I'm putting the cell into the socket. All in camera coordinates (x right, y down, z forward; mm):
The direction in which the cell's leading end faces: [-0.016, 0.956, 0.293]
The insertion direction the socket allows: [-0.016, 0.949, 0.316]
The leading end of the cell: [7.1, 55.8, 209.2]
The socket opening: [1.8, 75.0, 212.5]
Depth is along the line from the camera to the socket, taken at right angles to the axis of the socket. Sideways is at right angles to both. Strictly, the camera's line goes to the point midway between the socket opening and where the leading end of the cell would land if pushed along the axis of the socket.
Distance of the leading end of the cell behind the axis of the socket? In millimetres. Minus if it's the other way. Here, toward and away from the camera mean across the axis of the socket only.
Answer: 3.1
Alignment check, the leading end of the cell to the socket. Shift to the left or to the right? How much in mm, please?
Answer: 4.9 mm left
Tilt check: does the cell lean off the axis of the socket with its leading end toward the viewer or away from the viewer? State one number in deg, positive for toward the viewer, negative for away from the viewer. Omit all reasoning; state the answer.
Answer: 1
